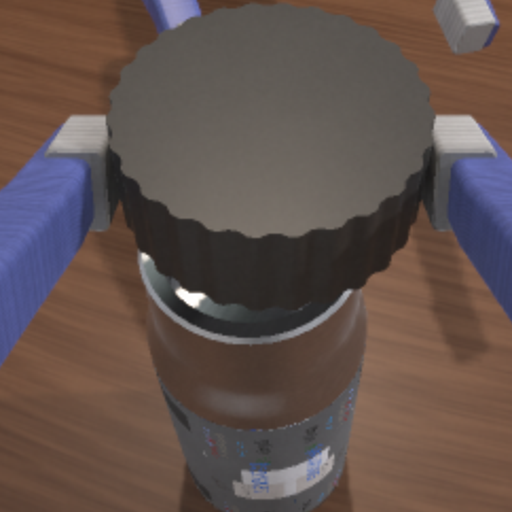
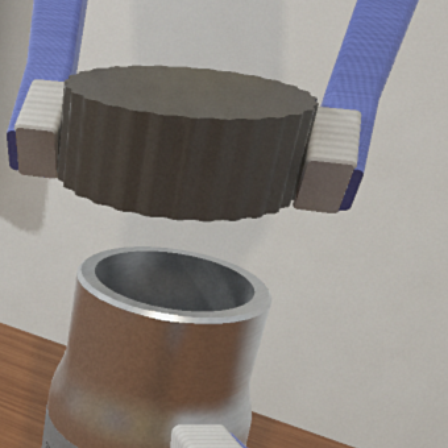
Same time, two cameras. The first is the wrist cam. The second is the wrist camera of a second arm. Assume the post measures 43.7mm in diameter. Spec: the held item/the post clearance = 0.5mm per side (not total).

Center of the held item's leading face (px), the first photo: [270, 183]
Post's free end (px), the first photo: [250, 239]
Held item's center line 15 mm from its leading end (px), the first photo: [270, 120]
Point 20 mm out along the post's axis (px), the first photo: [246, 174]
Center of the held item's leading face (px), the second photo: [173, 180]
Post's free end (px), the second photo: [173, 278]
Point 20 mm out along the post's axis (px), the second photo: [191, 190]
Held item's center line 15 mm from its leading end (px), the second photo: [185, 107]
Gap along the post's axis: 2.08 cm
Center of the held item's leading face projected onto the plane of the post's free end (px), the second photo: [156, 271]
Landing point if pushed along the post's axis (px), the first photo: [272, 250]
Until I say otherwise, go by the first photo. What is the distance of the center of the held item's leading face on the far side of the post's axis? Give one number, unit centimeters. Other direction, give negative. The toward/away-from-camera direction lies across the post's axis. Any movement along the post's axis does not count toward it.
-0.27
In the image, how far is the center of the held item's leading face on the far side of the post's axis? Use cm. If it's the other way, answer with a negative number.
-0.27
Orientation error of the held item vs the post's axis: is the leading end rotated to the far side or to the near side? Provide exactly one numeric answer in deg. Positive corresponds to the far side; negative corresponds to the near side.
-2
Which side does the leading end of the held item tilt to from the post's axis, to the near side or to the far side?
Near side
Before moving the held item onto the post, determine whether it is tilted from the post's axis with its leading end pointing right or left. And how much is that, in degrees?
Left, 1 degree
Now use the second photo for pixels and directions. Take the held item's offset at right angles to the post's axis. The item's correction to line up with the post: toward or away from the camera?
Toward
